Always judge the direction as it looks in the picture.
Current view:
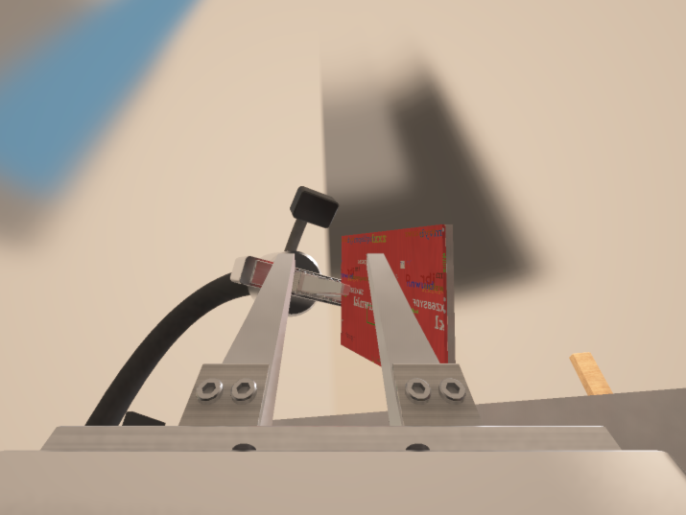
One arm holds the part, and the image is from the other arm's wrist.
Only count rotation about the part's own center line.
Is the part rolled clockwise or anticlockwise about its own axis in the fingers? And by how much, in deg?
14° anticlockwise
